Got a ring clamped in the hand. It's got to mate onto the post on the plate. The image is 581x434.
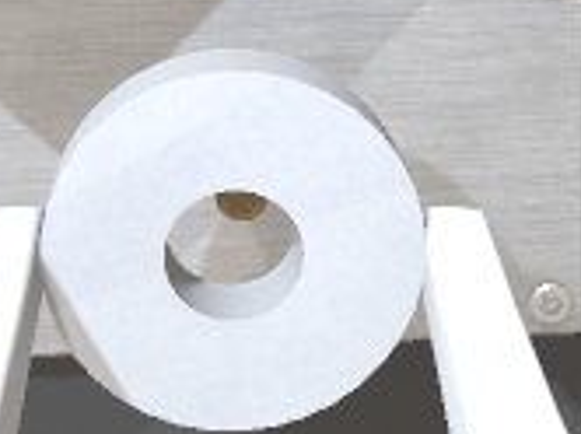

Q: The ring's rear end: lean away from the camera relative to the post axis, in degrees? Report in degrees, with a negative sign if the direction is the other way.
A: +2
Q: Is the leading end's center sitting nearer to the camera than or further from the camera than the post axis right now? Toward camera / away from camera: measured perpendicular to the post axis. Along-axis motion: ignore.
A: nearer
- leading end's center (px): [230, 223]
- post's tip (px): [242, 197]
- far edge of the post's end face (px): [243, 222]
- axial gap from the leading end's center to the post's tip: 9.3 mm
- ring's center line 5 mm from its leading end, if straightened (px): [231, 242]
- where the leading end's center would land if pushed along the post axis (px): [229, 192]
